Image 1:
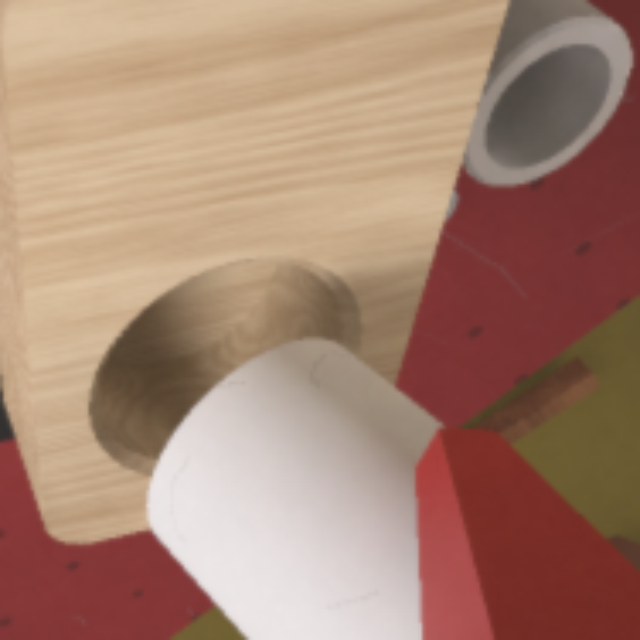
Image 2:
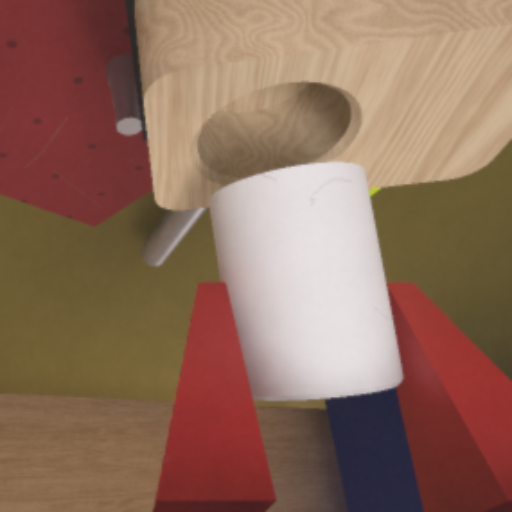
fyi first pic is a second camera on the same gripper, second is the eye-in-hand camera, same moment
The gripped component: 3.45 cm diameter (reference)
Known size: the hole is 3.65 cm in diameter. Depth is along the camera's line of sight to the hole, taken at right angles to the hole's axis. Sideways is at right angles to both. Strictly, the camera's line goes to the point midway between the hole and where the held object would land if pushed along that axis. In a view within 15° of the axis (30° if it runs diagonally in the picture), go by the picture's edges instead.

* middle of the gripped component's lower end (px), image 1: [254, 451]
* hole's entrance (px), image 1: [225, 379]
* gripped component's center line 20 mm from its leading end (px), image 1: [357, 548]
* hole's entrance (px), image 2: [273, 142]
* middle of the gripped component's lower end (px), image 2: [283, 189]
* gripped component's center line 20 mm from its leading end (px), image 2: [297, 274]
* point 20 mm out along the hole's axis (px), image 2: [288, 213]
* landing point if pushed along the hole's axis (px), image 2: [273, 139]
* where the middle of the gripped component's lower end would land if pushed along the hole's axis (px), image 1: [217, 382]
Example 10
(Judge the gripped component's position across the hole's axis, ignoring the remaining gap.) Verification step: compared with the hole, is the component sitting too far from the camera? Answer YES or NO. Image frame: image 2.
NO
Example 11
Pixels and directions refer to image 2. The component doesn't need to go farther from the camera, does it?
Yes, it does.
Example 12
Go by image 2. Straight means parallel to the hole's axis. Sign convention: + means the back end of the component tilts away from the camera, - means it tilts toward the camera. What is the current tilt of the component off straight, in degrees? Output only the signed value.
+16
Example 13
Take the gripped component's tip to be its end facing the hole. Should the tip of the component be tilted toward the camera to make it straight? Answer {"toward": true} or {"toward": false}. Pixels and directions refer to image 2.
{"toward": false}
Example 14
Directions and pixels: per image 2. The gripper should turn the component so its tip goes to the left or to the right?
So the tip goes to the left.
